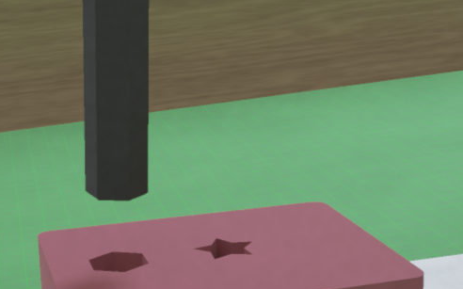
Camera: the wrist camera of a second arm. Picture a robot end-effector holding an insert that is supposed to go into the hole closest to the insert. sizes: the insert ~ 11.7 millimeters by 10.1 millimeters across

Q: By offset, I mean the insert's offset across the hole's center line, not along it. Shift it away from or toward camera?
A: Away
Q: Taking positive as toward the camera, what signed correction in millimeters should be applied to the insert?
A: -1.0 mm
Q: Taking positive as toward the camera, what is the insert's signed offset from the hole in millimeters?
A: +1.0 mm
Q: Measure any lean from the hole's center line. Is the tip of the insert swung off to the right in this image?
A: No.
